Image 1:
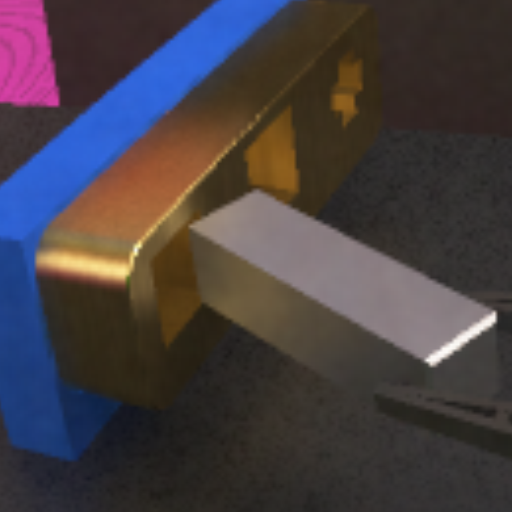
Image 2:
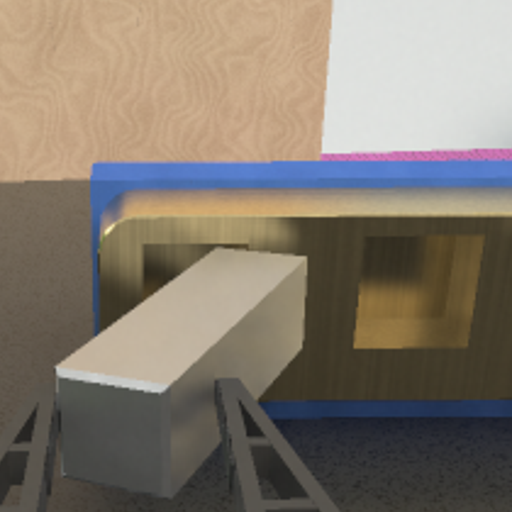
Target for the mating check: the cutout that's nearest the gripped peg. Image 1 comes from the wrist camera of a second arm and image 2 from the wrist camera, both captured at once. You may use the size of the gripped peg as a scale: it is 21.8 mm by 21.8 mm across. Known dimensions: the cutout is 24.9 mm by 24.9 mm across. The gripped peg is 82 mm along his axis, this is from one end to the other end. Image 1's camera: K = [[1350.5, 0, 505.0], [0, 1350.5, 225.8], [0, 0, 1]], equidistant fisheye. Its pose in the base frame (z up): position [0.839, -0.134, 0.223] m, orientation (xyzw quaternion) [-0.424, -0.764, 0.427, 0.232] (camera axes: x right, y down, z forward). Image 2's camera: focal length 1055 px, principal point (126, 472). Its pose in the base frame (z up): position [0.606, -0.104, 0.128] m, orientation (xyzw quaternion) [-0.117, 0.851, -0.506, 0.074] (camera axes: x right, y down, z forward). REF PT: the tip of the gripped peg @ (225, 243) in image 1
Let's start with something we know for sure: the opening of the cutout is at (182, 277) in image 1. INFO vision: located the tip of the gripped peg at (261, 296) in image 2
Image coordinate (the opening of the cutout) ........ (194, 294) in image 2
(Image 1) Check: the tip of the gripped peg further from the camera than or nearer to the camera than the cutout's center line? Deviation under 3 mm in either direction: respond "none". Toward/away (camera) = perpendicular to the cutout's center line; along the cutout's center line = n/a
further
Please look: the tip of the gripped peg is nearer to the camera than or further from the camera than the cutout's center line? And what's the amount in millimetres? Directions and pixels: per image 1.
11.8 mm further
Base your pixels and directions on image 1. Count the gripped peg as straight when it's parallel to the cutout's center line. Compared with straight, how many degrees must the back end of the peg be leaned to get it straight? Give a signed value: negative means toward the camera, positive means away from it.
+21°
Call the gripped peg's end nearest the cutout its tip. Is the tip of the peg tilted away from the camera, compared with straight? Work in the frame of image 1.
Yes
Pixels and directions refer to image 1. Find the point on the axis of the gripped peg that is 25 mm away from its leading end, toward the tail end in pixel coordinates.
(290, 280)
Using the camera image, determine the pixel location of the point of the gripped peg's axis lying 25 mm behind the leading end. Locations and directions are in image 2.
(224, 330)
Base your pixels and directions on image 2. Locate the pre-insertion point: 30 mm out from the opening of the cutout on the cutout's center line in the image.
(202, 340)
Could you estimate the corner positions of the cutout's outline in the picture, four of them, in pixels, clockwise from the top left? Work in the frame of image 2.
(142, 244), (248, 243), (244, 343), (142, 343)
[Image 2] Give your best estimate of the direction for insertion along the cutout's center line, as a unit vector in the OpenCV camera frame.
[0.00, -0.48, 0.88]
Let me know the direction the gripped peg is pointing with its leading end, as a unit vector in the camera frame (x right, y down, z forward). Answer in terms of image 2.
[0.42, -0.43, 0.80]
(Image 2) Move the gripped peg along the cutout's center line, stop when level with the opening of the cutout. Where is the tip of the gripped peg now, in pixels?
(259, 290)
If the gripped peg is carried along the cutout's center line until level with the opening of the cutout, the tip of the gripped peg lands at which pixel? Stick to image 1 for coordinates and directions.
(210, 240)
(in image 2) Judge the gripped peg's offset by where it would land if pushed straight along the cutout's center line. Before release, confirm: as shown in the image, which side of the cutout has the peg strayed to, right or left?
Right
